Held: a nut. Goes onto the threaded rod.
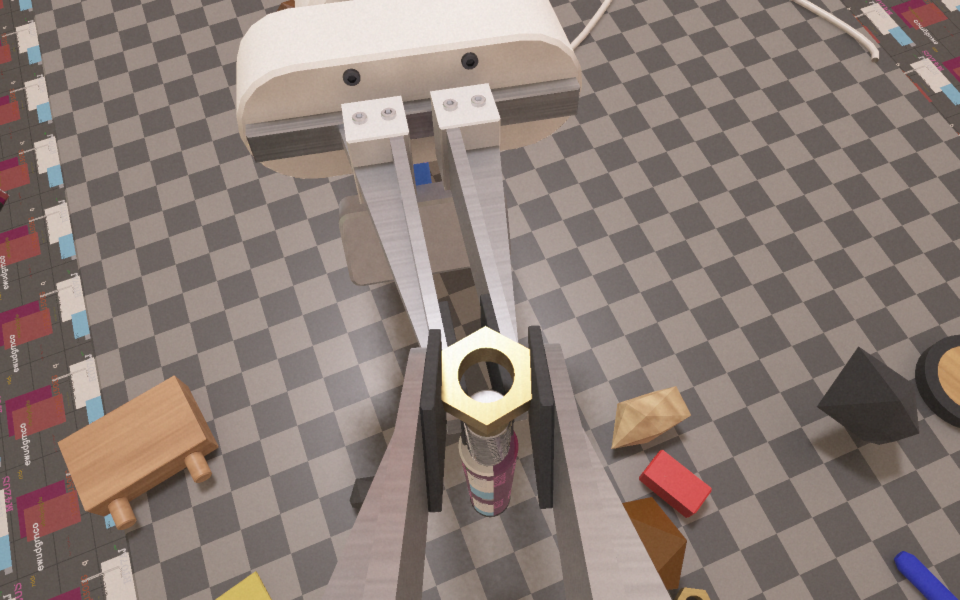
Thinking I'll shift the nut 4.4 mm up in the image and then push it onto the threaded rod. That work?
Not yet. That move goes the wrong way. Shift the nut 4.4 mm down in the image. Then guide it straight on.
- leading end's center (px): (486, 387)
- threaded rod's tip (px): (487, 413)
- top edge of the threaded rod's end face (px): (487, 389)
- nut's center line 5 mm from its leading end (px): (486, 379)
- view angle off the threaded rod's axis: 13 deg
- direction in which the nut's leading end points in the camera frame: [0.02, 0.38, 0.92]
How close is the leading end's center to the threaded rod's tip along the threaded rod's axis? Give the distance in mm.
Can't tell exactly from nearly end-on: probably 0 to 14 mm. A look from the side would help.
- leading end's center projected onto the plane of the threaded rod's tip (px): (486, 391)
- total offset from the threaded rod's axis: 4.4 mm
